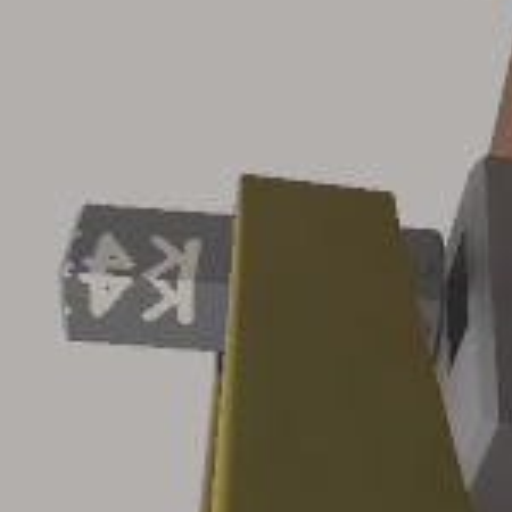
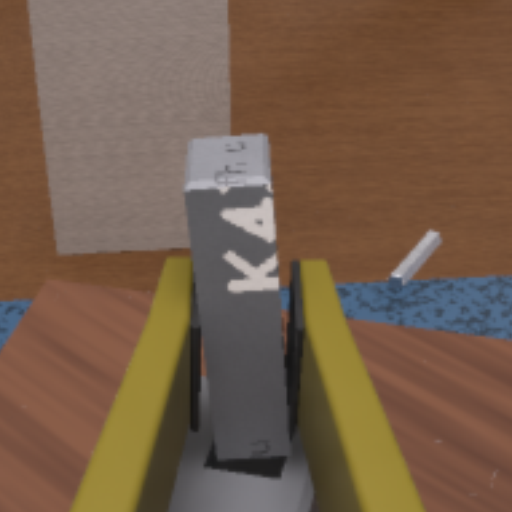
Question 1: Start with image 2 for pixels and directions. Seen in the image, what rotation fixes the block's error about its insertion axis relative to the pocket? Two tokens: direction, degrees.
clockwise 14

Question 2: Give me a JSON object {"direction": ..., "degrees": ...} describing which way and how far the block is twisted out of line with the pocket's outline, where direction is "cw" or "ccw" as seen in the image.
{"direction": "ccw", "degrees": 14}

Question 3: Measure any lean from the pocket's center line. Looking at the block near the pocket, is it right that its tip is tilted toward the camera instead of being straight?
Yes

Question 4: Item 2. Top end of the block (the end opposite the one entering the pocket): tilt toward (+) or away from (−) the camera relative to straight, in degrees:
-2°

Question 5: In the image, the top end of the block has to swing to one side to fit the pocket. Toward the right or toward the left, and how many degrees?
Toward the right, 4°

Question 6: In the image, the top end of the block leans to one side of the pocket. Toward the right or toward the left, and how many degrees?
Toward the left, 4°

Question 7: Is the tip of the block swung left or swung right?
It's swung right.
